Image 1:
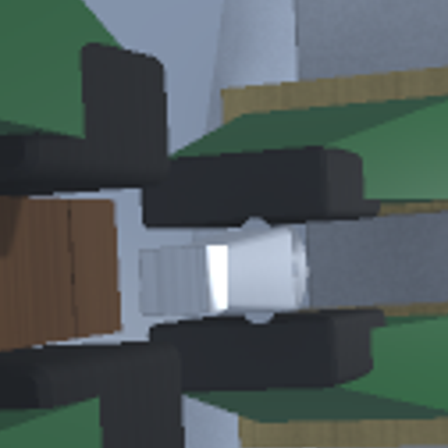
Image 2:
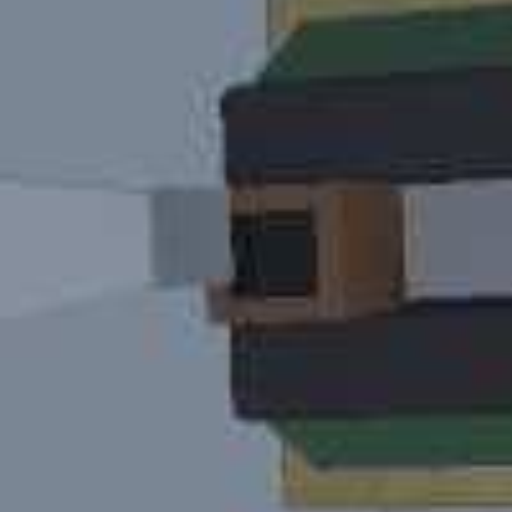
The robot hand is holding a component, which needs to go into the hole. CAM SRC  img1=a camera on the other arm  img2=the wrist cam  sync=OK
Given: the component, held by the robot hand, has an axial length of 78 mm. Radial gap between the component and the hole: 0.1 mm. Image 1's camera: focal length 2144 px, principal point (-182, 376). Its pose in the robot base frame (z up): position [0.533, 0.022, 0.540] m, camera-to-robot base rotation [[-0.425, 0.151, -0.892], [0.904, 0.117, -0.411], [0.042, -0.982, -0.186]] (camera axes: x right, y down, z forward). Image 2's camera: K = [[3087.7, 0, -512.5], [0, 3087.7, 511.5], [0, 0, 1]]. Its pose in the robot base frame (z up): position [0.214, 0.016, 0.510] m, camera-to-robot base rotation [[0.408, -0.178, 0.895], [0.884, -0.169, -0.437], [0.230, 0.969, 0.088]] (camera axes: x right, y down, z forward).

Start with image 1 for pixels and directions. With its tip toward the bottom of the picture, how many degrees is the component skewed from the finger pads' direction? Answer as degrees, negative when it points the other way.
0
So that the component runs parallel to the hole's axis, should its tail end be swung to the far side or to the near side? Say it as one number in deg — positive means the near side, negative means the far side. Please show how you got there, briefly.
Tip at (172, 281)
50 mm back along its center line: (252, 271)
If it were straight, that would be at (315, 268)
The difference has a component of 61.4 px to the far side
At about 10.44 px/mm, that's 61.4 / 10.44 = 5.9 mm
Its tail end leans asin(5.9 / 50) = 7° that way, so its tip points to the near side
Answer: +7
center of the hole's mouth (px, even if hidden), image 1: (55, 269)
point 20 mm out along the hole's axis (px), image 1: (144, 264)
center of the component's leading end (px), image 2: (186, 236)
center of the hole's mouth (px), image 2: (272, 254)
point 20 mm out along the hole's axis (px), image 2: (200, 260)
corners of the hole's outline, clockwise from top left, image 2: (227, 213), (315, 208), (318, 295), (230, 299)
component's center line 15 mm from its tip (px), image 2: (83, 242)
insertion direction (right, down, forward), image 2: [0.43, -0.09, 0.90]
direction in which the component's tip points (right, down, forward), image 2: [0.53, -0.09, 0.84]
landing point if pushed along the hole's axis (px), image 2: (280, 231)
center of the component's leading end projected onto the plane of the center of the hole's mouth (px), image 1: (64, 290)
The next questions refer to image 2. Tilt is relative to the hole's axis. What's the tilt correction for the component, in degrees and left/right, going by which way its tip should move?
7° left
